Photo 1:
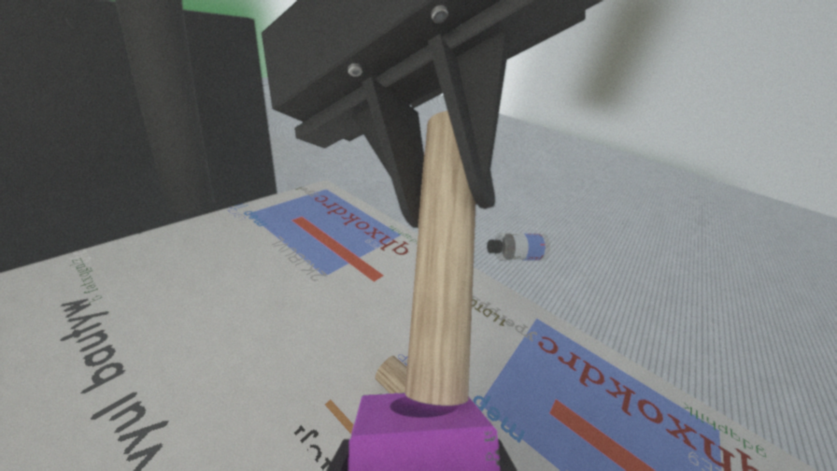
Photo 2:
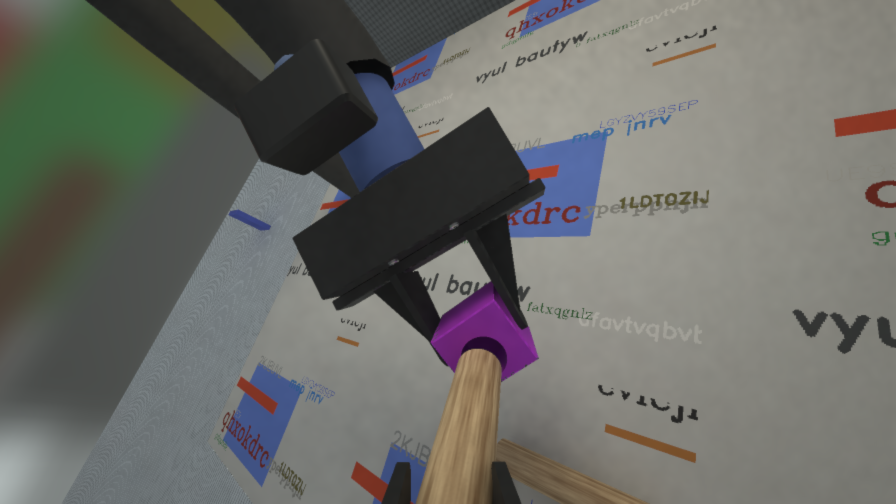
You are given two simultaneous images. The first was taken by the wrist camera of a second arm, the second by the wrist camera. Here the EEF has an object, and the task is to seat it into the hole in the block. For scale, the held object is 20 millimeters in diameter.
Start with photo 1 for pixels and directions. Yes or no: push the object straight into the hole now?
No. Swing the object's rear end 6 degrees left, pivoting on its tip. Move the object 3.8 mm left and 2.7 mm towards the camera. Then push it straight in.

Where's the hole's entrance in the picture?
(424, 404)

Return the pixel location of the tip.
(436, 395)

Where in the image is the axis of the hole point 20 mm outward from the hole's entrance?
(422, 336)

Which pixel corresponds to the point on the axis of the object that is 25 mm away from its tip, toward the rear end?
(441, 313)

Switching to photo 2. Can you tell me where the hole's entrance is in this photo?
(483, 358)

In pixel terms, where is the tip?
(479, 368)

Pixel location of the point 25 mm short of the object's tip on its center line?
(472, 406)

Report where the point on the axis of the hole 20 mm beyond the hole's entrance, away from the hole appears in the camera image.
(482, 382)

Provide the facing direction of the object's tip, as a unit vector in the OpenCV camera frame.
[0.18, -0.23, 0.96]

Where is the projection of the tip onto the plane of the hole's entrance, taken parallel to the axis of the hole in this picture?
(479, 366)

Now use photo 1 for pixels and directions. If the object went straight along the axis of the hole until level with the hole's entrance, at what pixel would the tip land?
(436, 401)
